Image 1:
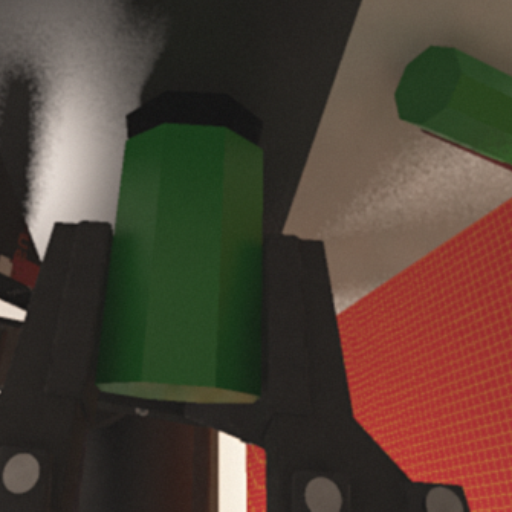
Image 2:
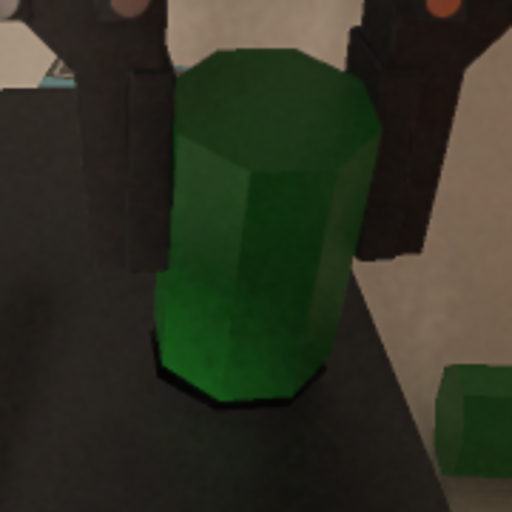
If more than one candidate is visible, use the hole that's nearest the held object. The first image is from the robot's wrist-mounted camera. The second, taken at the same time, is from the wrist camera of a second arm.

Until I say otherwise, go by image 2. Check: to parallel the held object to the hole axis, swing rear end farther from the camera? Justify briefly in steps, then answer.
If it were straight, the held object would be seen about 51° from end-on
It's seen about 42° from end-on
Its rear end leans 51 - 42 = 9° closer to the camera, so its leading end points farther from the camera
Answer: yes
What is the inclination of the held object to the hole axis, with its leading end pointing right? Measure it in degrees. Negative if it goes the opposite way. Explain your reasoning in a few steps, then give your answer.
Leading end at (242, 332)
30 mm back along its center line: (263, 182)
If it were straight, that would be at (262, 164)
The difference has a component of 2.9 px right
At about 7.39 px/mm, that's 2.9 / 7.39 = 0.4 mm
Its rear end leans asin(0.4 / 30) = 1° that way, so its leading end points left
Answer: -1
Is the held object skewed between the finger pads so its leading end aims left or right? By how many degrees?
0°
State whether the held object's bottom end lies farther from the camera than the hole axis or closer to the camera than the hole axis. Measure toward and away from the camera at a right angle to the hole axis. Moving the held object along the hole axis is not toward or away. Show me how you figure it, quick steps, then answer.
Image 2: leading end at (242, 332), hole at (237, 350)
Image 1: leading end at (193, 157), hole at (193, 135)
Let g be the gap along the axis, d the offset away from image 2's camera, and s the offset to the right in image 2
s ≈ 0.4 mm
In image 2 it looks 2.8 mm out along the axis: 0.76 g + 0.65 d = 2.8
In image 1 it looks 4.3 mm out along the axis: 0.8 g - 0.58 d + 0.16 s = 4.3
Solving: g = 4.6 mm, d = -1.0 mm
Answer: closer
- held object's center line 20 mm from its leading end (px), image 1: (186, 257)
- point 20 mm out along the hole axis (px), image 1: (189, 225)
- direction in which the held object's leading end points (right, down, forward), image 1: [0.07, -0.89, 0.46]
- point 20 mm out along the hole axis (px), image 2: (250, 245)
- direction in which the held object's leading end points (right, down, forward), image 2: [-0.10, 0.73, 0.67]
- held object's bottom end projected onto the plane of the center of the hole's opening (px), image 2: (239, 355)
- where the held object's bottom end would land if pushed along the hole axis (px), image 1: (193, 138)
